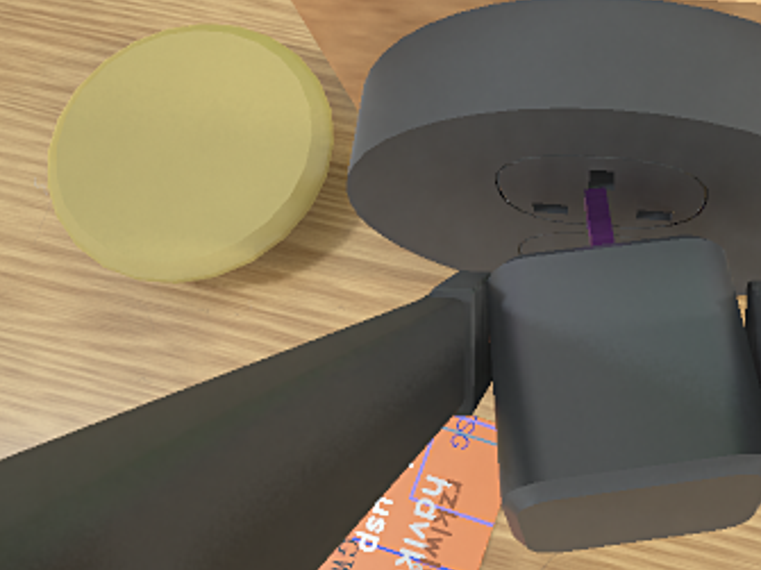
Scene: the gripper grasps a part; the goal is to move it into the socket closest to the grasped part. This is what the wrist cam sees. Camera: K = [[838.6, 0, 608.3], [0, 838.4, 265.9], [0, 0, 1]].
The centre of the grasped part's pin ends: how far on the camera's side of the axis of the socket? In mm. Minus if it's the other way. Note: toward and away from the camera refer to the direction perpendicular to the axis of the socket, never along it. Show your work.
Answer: Tip at (596, 222), socket at (601, 195)
Gap along the axis ≈ 5.6 mm
Pushed straight in, it lands at (598, 196)
Its miss has a component of 1.7 px away from the camera
Scale that way ≈ 1.87 px/mm
Offset = 1.7 / 1.87 = 0.9 mm
So: -0.9

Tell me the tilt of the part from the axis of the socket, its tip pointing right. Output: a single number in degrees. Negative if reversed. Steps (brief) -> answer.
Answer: Tip at (596, 222)
50 mm back along its center line: (634, 463)
If it were straight, that would be at (574, 481)
The difference has a component of 55.2 px right
At about 5.75 px/mm, that's 55.2 / 5.75 = 9.6 mm
Its tail end leans asin(9.6 / 50) = 11° that way, so its tip points left
So: -11

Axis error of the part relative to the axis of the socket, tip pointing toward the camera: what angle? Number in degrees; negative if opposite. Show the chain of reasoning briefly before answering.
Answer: If it were straight, the part would be seen about 70° from end-on
It's seen about 54° from end-on
Its tail end leans 70 - 54 = 16° toward the camera, so its tip points away from the camera
So: -16

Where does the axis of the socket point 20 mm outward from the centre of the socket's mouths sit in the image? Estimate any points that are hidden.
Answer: (593, 291)

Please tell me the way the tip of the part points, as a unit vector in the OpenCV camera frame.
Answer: [-0.13, -0.83, 0.54]

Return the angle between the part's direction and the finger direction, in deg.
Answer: 50°

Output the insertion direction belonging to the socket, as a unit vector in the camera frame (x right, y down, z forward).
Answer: [0.07, -0.95, 0.30]

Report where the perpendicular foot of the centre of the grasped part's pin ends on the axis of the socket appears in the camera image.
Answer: (599, 221)
